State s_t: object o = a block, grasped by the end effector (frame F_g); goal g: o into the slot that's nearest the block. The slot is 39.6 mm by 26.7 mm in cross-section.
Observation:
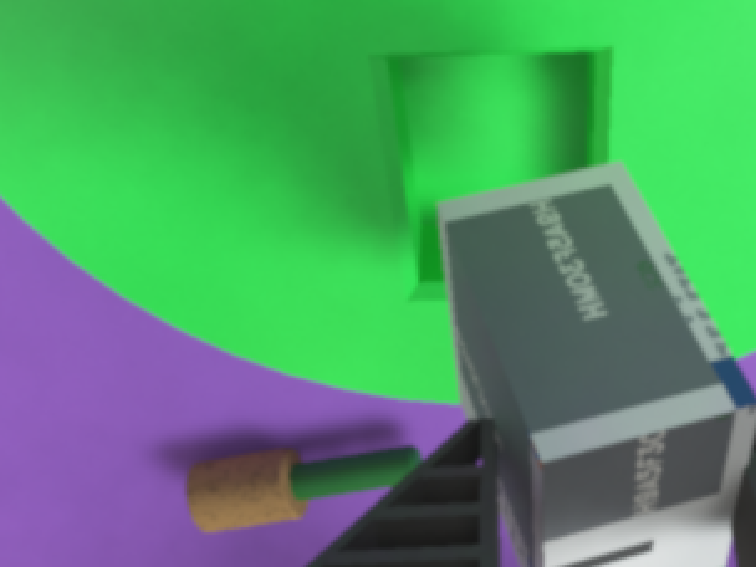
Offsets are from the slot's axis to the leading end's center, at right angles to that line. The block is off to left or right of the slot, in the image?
Right

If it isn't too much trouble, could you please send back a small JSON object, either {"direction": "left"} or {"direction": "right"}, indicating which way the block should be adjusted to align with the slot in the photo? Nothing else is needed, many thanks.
{"direction": "left"}

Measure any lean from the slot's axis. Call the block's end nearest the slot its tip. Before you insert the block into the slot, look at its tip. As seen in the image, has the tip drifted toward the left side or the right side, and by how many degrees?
The left side, 16 degrees

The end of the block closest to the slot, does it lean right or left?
It leans left.
